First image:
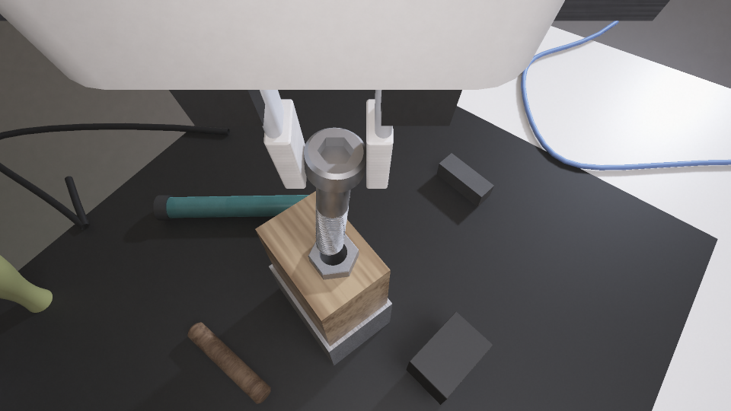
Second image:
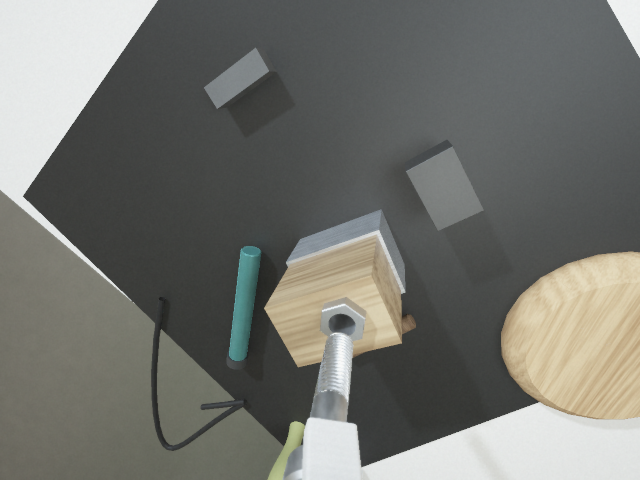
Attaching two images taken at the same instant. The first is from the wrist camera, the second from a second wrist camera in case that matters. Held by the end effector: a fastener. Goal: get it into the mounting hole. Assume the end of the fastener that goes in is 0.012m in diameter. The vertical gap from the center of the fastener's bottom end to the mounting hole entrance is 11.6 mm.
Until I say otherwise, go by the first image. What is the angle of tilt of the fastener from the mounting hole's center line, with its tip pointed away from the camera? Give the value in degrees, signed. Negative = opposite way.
3
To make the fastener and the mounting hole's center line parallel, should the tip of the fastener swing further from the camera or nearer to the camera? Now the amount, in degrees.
nearer, 3°
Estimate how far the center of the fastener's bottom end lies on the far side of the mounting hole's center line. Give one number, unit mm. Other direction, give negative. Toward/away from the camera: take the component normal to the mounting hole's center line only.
-0.6
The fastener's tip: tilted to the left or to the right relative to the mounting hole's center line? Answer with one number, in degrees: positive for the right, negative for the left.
-6
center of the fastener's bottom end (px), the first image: [329, 242]
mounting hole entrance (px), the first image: [333, 252]
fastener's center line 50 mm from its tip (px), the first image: [333, 180]
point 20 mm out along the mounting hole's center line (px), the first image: [329, 232]
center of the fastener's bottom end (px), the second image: [339, 343]
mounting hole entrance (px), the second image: [341, 325]
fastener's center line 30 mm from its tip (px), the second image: [331, 394]
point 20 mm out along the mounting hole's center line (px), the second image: [335, 355]
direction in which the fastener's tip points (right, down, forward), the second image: [0.14, -0.31, 0.94]
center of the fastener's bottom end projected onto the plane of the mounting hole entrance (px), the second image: [343, 327]
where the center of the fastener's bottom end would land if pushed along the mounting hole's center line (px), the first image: [331, 254]
